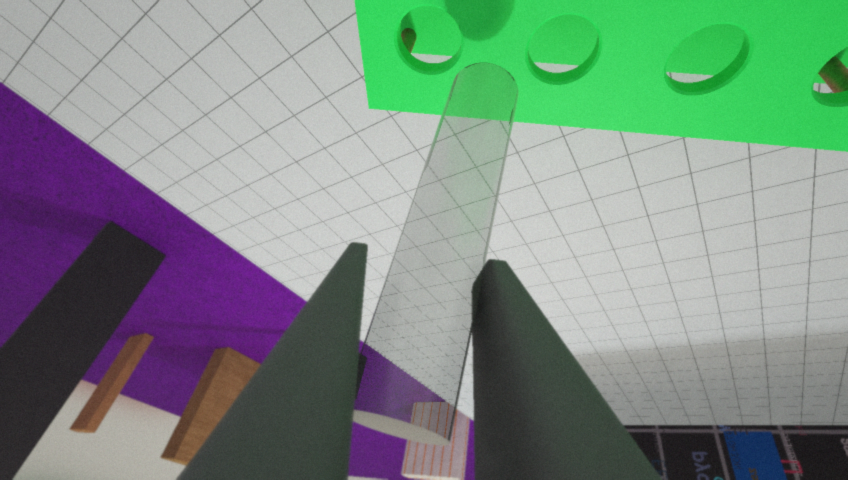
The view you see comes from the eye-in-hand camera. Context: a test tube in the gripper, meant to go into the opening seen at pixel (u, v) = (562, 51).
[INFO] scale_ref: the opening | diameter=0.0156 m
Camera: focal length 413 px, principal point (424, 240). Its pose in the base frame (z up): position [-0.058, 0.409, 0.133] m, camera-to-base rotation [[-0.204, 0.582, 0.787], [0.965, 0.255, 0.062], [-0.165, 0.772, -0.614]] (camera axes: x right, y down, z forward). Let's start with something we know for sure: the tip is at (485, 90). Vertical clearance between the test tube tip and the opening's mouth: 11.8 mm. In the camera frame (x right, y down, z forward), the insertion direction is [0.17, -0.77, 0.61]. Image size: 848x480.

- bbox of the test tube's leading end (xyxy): [455, 63, 515, 115]
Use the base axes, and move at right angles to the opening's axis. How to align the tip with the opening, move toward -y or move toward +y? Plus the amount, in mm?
15.0 mm +y
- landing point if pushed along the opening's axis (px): (488, 63)
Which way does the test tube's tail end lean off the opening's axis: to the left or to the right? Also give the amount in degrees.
5° left
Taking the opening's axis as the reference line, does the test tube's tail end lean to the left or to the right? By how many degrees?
5° left
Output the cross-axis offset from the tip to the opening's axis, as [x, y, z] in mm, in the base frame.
[-7.7, 15.0, 0.0]
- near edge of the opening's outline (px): (566, 15)
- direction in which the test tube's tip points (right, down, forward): [0.25, -0.81, 0.53]
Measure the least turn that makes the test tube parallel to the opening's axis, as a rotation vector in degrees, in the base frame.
[-4, -6, 0]
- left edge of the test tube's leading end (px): (455, 90)
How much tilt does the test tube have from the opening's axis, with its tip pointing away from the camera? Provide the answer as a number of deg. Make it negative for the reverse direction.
-4
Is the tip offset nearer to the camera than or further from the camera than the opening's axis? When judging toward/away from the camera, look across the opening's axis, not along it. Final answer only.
further
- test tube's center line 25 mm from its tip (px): (463, 171)
